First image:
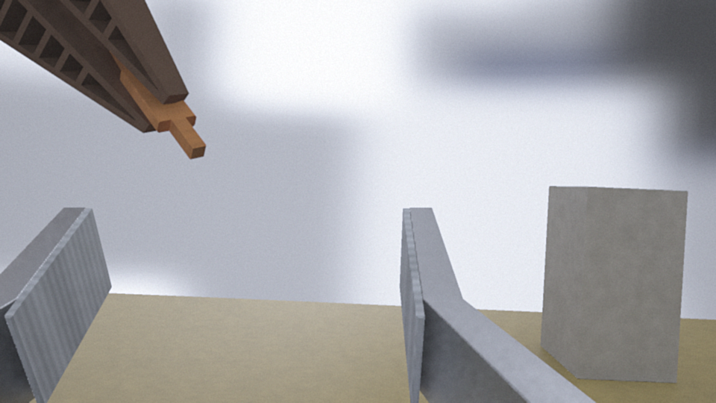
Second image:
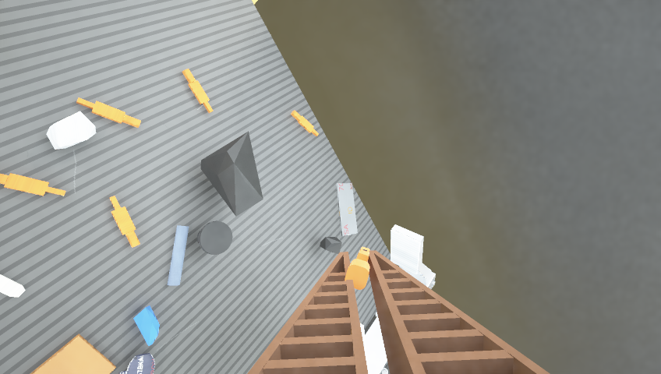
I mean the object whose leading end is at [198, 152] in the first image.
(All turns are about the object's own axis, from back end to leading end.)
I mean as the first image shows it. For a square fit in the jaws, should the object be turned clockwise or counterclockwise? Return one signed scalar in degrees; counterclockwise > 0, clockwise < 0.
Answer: -19
